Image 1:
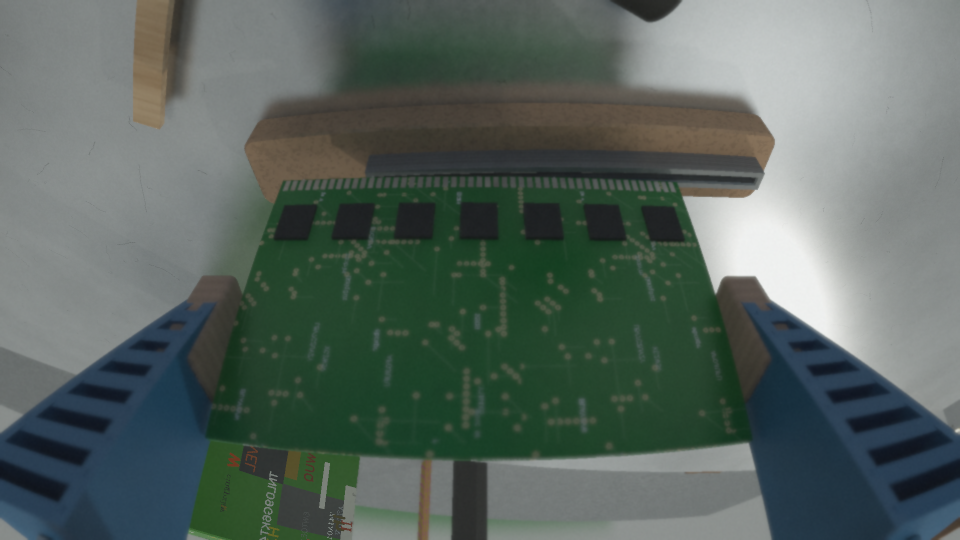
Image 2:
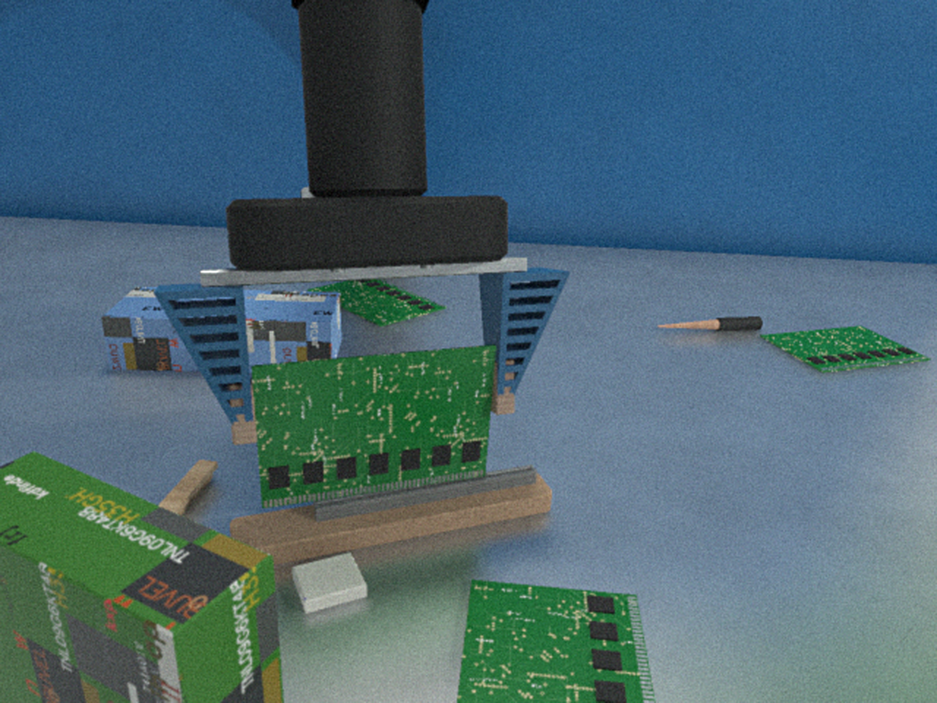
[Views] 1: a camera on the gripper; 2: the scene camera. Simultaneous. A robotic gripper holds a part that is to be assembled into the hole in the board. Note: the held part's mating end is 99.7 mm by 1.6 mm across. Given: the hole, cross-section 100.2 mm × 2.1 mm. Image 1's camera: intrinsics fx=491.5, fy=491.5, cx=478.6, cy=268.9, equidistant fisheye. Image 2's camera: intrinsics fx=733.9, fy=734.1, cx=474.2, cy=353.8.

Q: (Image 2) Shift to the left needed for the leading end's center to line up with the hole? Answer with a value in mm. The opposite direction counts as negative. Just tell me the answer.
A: -23
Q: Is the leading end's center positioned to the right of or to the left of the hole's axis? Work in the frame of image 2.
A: left
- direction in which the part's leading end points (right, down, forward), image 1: [0.00, -0.80, 0.60]
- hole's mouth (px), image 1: [576, 176]
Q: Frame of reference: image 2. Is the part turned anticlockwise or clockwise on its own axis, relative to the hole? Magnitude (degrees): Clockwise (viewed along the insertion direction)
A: clockwise, 2°
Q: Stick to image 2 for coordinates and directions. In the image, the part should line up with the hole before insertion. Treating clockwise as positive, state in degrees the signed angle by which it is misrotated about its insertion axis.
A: +2°
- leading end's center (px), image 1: [480, 178]
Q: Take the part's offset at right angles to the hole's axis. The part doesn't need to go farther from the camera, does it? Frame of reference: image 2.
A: Yes, it does.
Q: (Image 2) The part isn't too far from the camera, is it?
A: No, it isn't.
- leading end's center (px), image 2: [378, 490]
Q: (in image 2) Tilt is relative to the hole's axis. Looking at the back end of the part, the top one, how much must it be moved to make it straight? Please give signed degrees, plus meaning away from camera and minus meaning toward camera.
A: +2°
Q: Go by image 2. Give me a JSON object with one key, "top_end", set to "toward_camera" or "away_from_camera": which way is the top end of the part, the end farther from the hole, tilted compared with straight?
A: {"top_end": "toward_camera"}
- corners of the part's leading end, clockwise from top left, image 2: [268, 505], [478, 475], [480, 477], [268, 508]
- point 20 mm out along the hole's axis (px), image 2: [431, 447]
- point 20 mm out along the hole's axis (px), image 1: [588, 236]
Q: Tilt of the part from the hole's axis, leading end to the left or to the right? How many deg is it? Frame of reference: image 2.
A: left, 1°
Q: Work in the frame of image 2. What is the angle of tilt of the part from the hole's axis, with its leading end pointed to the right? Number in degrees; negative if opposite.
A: -1
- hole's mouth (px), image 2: [430, 485]
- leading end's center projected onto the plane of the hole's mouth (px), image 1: [480, 175]
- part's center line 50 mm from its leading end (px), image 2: [379, 391]
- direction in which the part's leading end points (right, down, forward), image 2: [-0.06, 0.90, 0.43]
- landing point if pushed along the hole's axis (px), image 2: [378, 493]
